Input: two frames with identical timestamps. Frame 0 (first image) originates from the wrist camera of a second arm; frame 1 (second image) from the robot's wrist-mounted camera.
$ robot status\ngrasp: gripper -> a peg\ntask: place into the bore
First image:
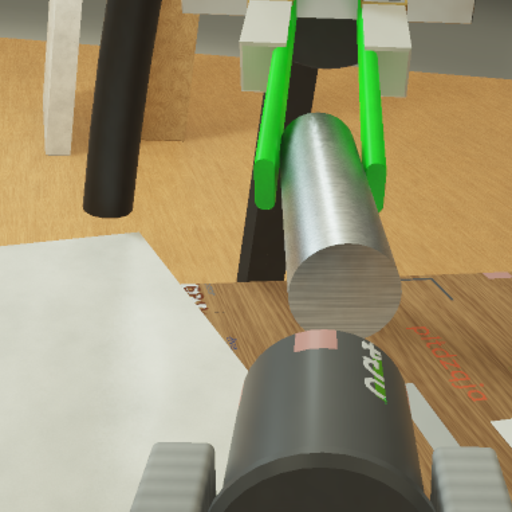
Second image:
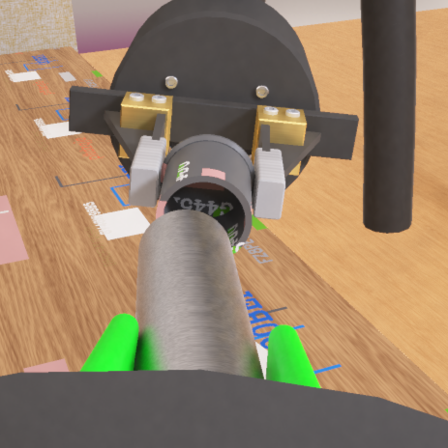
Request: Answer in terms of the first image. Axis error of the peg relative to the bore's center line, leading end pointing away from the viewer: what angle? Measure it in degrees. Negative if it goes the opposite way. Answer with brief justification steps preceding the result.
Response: Leading end at (345, 294)
50 mm back along its center line: (324, 187)
If it were straight, that would be at (341, 204)
The difference has a component of 18.2 px toward the viewer
At about 3.59 px/mm, that's 18.2 / 3.59 = 5.1 mm
Its back end leans asin(5.1 / 50) = 6° that way, so its leading end points away from the viewer
=> 6
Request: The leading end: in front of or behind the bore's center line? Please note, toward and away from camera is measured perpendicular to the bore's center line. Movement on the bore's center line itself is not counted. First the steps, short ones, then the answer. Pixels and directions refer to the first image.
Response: The first image: leading end at (345, 294), bore at (324, 405)
The second image: leading end at (185, 253), bore at (203, 220)
Let g be the gap along the axis, d the offset away from the first image's camera, and s the offset to the right in the first image
s ≈ 4.0 mm
In the first image it looks 20.6 mm out along the axis: 0.58 g - 0.82 d + 0.02 s = 20.6
In the second image it looks 8.5 mm out along the axis: 0.43 g + 0.9 d - 0.02 s = 8.5
Solving: g = 29.2 mm, d = -4.4 mm
=> in front
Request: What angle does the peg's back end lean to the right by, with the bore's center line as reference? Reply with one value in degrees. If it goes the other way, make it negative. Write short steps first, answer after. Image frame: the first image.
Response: Leading end at (345, 294)
50 mm back along its center line: (324, 187)
If it were straight, that would be at (341, 204)
The difference has a component of 17.2 px to the left
At about 3.78 px/mm, that's 17.2 / 3.78 = 4.6 mm
Its back end leans asin(4.6 / 50) = 5° that way, so its leading end points to the right
=> -5
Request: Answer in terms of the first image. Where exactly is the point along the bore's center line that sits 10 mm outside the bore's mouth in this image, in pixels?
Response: (324, 369)
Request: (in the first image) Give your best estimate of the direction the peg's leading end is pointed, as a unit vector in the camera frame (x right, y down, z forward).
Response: [0.07, 0.32, -0.94]
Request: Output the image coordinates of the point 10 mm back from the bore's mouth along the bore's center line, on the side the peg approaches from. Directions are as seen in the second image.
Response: (202, 236)
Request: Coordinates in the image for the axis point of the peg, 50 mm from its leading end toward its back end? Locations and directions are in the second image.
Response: (195, 356)
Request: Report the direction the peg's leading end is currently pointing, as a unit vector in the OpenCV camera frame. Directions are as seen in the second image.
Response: [-0.09, -0.34, 0.94]
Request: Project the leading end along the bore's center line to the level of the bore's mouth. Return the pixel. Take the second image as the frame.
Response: (191, 204)
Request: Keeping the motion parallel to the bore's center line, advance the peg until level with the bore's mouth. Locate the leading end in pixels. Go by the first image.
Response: (348, 381)
